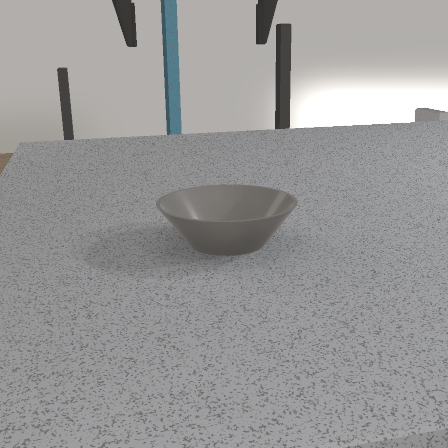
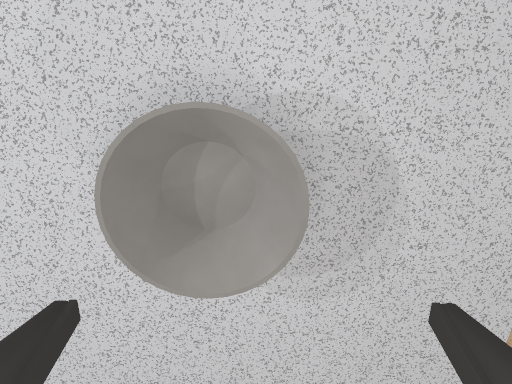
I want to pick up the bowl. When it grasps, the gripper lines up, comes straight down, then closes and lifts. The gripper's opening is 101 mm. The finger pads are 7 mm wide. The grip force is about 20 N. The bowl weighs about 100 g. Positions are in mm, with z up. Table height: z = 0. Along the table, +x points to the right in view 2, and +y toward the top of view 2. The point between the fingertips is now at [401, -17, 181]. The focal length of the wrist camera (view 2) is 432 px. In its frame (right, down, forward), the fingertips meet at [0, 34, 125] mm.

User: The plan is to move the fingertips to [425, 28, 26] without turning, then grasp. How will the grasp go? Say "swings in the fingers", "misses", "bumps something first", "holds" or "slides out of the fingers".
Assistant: misses
